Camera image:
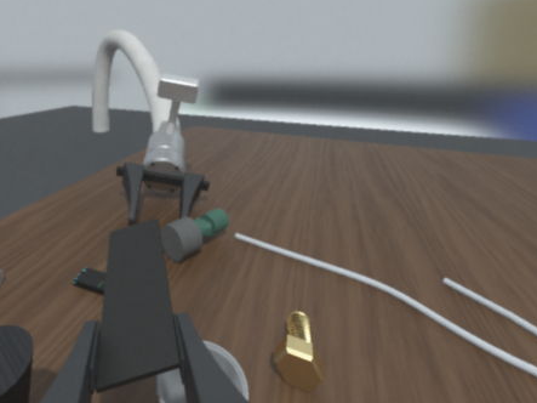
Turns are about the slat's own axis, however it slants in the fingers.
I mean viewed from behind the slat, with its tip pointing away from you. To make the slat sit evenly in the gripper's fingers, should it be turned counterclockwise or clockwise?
clockwise
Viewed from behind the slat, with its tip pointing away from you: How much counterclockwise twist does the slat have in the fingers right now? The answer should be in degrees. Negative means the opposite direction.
14.8
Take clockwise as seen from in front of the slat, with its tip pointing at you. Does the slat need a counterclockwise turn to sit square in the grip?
yes
